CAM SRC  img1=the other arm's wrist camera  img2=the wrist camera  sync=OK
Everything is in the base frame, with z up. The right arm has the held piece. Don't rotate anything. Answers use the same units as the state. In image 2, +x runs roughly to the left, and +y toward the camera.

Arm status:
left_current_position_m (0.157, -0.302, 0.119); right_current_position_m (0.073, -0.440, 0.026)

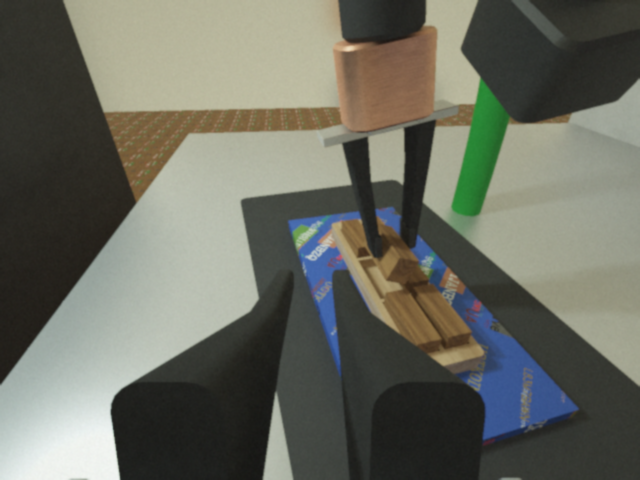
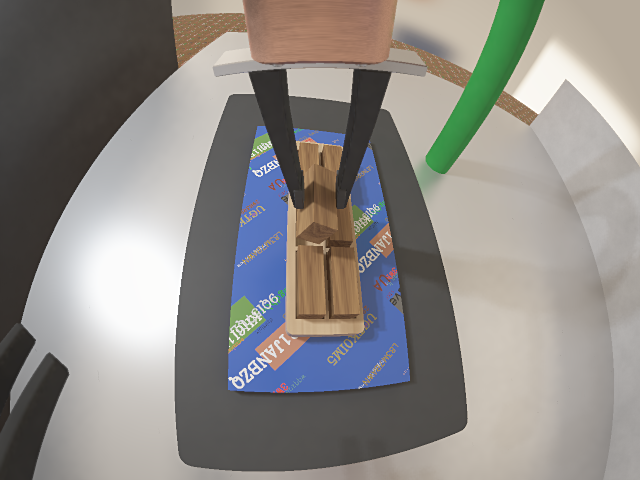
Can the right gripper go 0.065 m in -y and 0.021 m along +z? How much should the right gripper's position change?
(0.000, -0.065, 0.021)
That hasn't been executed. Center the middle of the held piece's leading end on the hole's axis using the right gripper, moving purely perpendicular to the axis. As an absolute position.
(0.071, -0.450, 0.026)
